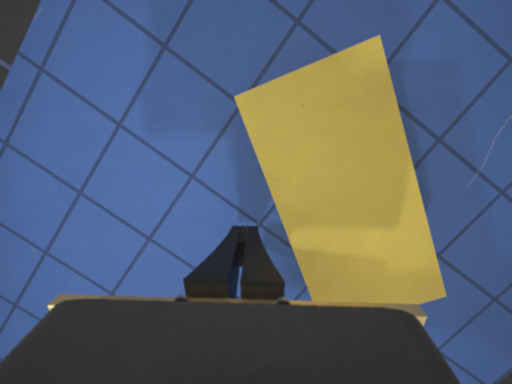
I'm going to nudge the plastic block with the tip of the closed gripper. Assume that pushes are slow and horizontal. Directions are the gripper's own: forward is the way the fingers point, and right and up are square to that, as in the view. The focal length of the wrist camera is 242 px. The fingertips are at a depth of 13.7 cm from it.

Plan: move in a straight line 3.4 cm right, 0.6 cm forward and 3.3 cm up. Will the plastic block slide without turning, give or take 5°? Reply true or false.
false

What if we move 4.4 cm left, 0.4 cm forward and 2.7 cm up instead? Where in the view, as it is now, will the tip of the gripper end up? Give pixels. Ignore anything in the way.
(164, 190)

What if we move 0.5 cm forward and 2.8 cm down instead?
(246, 270)

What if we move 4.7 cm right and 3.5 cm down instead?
(322, 287)

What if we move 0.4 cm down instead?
(245, 242)

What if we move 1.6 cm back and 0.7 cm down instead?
(243, 267)
